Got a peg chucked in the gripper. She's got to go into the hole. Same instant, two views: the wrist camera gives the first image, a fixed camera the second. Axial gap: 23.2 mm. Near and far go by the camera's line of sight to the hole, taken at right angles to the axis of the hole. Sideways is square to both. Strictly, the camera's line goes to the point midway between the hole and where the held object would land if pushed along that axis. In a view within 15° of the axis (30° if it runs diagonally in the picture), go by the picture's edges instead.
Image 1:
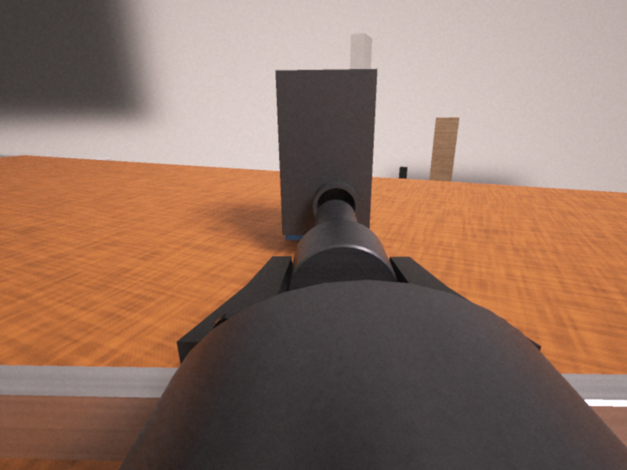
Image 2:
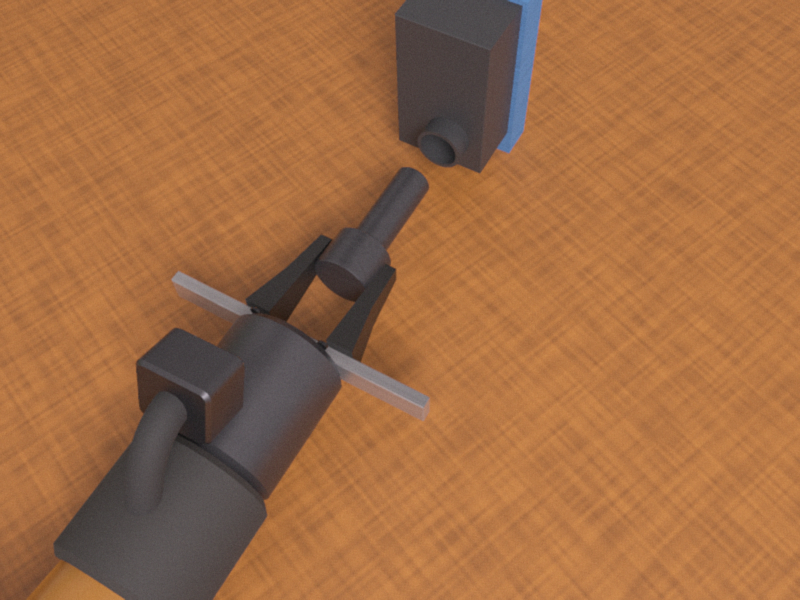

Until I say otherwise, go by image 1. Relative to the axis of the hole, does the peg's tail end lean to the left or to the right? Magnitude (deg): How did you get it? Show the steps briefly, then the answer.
Tip at [335, 218]
50 mm back along its center line: [339, 265]
If it were straight, that would be at [339, 265]
The difference has a component of 0.0 px to the left
At about 3.18 px/mm, that's 0.0 / 3.18 = 0.0 mm
Its tail end leans asin(0.0 / 50) = 0° that way
=> 0 degrees

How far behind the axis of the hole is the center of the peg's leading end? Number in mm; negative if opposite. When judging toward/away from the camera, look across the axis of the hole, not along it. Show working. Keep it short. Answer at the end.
Image 1: tip at [335, 218], hole at [336, 207]
Image 2: tip at [414, 179], hole at [438, 149]
Let g be the gap along the axis, d the offset away from image 1's camera, and s the offset to the right in image 1
s ≈ -1.0 mm
In image 1 it looks 5.2 mm out along the axis: 0.26 g + 0.96 d + 0.01 s = 5.2
In image 2 it looks 18.5 mm out along the axis: 0.81 g + 0.52 d - 0.28 s = 18.5
Solving: g = 23.0 mm, d = -0.8 mm
=> -0.8

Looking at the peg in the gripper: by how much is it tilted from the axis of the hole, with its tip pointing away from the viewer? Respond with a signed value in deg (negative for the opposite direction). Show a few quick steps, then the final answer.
Tip at [335, 218]
50 mm back along its center line: [339, 265]
If it were straight, that would be at [339, 265]
The difference has a component of 0.0 px toward the viewer
At about 2.89 px/mm, that's 0.0 / 2.89 = 0.0 mm
Its tail end leans asin(0.0 / 50) = 0° that way
=> 0
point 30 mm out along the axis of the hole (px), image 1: [338, 225]
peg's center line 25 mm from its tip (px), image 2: [389, 214]
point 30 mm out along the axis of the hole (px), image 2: [409, 190]
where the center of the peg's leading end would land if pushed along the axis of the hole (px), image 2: [436, 148]
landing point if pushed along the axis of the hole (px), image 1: [334, 205]
